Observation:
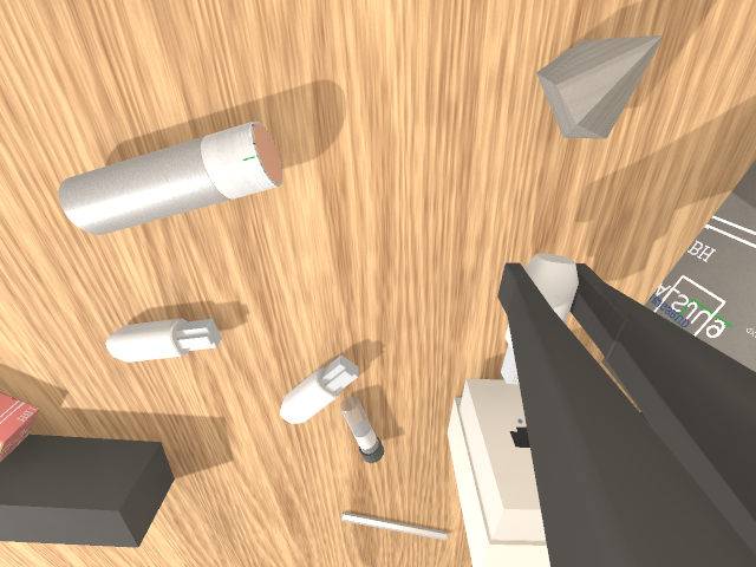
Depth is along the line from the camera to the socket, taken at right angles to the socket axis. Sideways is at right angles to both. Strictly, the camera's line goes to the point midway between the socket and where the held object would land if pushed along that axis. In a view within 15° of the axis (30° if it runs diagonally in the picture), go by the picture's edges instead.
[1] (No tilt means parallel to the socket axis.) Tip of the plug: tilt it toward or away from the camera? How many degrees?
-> Away, 9.1°
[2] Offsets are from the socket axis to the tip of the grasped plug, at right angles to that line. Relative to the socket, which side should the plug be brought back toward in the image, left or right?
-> Right
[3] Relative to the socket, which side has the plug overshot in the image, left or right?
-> Left
